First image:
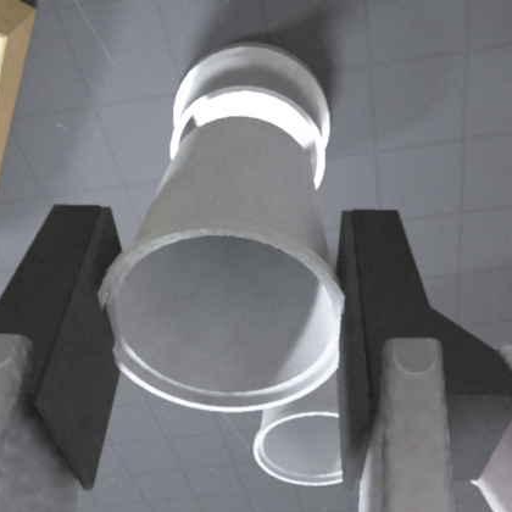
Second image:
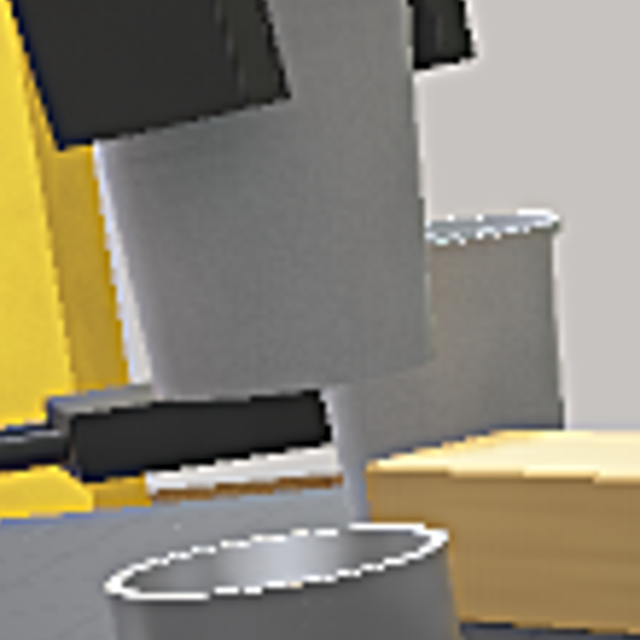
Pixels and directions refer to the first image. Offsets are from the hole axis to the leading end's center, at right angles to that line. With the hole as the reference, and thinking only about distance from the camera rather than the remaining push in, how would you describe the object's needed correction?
Further from the camera

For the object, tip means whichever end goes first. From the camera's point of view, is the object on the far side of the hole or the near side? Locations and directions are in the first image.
The near side

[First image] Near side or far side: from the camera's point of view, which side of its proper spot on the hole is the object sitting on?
Near side
